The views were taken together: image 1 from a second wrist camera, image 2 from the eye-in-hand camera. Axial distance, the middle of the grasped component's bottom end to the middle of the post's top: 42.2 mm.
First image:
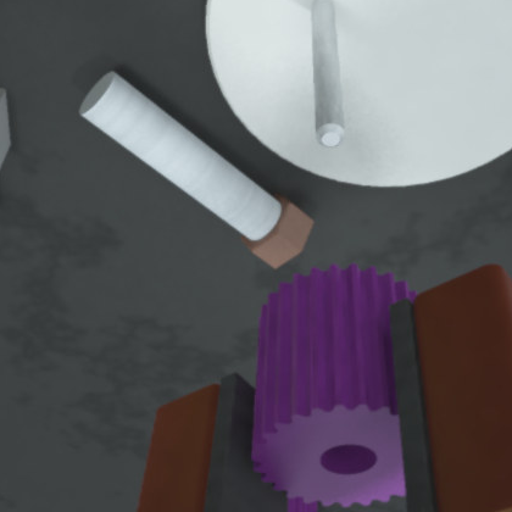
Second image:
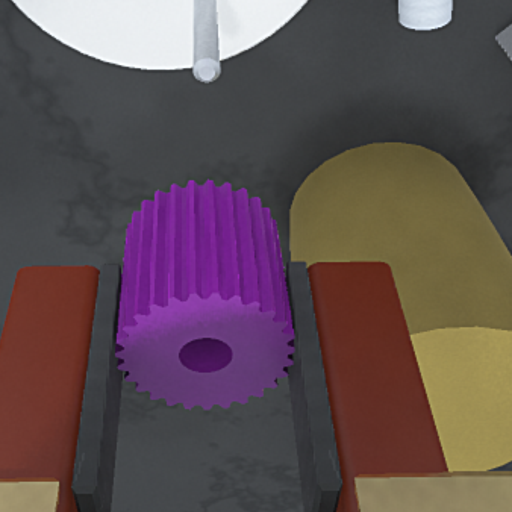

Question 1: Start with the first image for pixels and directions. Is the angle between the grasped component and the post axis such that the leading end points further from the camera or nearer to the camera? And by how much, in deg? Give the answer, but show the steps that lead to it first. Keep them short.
If it were straight, the grasped component would be seen about 50° from end-on
It's seen about 50° from end-on
Its back end leans 50 - 50 = 0°
=> 0°
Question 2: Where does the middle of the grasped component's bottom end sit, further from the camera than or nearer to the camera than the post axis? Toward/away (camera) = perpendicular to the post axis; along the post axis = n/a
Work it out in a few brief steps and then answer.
The first image: leading end at [341, 320], post at [330, 139]
The second image: leading end at [202, 239], post at [206, 73]
Let g be the gap along the axis, d the offset away from the first image's camera, and s the offset to the right in the first image
s ≈ 0.0 mm
In the first image it looks 23.1 mm out along the axis: 0.6 g + 0.8 d = 23.1
In the second image it looks 22.9 mm out along the axis: 0.49 g - 0.75 d - 0.44 s = 22.9
Solving: g = 42.3 mm, d = -2.9 mm
=> nearer
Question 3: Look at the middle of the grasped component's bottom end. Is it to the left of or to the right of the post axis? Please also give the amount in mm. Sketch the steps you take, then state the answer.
Leading end at [341, 320], post at [330, 139]
Gap along the axis ≈ 42.2 mm
Pushed straight on, it lands at [329, 126]
Its miss has a component of 0.2 px to the left
Scale that way ≈ 5.91 px/mm
Offset = 0.2 / 5.91 = 0.0 mm
=> 0.0 mm
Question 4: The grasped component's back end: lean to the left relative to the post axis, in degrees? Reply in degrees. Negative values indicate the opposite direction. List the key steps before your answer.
Leading end at [341, 320]
10 mm back along its center line: [345, 386]
If it were straight, that would be at [346, 385]
The difference has a component of 1.0 px to the left
At about 8.45 px/mm, that's 1.0 / 8.45 = 0.1 mm
Its back end leans asin(0.1 / 10) = 1° that way, so its leading end points to the right
=> +1
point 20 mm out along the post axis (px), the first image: [335, 218]
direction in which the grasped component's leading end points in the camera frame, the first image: [-0.02, -0.67, 0.74]
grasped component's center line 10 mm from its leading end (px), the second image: [203, 293]
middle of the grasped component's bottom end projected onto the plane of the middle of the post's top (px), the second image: [200, 84]
